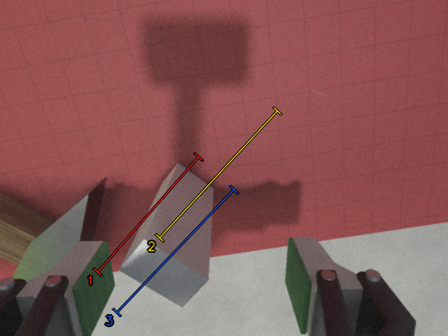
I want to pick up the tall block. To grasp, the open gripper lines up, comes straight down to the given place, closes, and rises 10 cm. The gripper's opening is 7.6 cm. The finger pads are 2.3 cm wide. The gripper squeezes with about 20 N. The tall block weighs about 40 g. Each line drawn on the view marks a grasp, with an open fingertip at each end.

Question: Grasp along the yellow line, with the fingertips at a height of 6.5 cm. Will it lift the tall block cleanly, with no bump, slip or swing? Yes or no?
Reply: No
